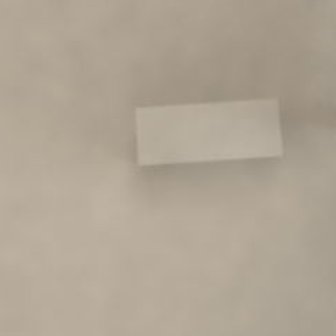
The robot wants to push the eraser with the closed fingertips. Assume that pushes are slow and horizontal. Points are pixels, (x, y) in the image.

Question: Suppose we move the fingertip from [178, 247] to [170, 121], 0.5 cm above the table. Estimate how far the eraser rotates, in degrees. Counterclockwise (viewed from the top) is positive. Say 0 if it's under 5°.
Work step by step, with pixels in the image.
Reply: In the image, it goes mostly up.
The center of mass is at [207, 132].
The push's line passes left of the center of mass.
Pushing up, left of the center of mass, turns it clockwise.
Answer: -33
